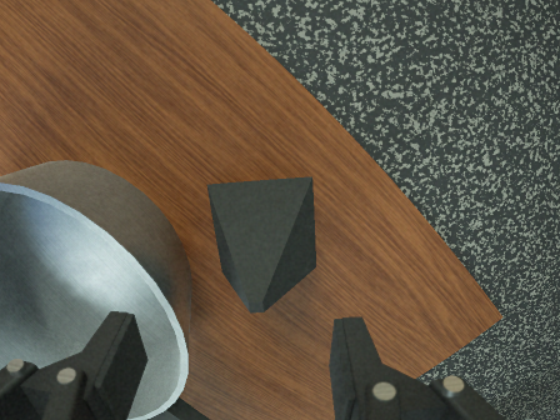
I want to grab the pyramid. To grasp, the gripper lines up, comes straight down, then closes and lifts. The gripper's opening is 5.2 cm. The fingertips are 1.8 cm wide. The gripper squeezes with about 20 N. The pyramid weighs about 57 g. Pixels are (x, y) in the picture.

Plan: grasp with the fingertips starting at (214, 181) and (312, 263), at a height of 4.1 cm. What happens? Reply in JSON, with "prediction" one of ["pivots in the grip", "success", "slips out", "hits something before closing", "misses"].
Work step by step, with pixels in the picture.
Way in: clear.
The fingers overlap it by 1.1 cm from their tips.
They meet a corner or a slope.
That's too steep for friction to hold.
Answer: {"prediction": "slips out"}
